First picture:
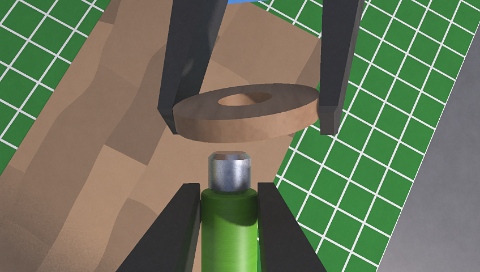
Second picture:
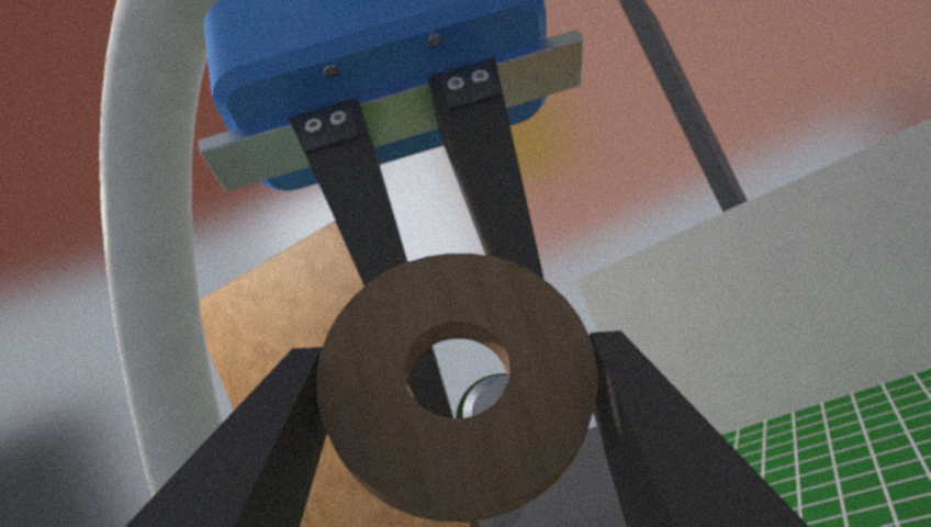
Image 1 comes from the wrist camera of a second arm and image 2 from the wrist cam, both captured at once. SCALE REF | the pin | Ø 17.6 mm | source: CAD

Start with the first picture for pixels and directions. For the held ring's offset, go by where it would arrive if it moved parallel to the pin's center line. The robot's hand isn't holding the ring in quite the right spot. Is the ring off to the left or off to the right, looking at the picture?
It's off to the right.

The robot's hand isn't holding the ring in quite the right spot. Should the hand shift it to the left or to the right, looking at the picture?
It should shift it to the left.

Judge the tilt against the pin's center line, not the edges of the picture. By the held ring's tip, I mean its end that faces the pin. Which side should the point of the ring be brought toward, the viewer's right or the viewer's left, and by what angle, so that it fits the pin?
The viewer's left, 7°

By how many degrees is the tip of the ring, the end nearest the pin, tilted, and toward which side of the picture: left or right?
7° to the right

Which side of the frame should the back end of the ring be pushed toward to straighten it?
Right

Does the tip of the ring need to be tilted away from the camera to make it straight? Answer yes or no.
no

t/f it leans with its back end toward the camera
true

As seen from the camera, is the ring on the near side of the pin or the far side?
near

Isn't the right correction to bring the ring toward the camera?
No

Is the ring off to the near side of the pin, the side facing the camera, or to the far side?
near
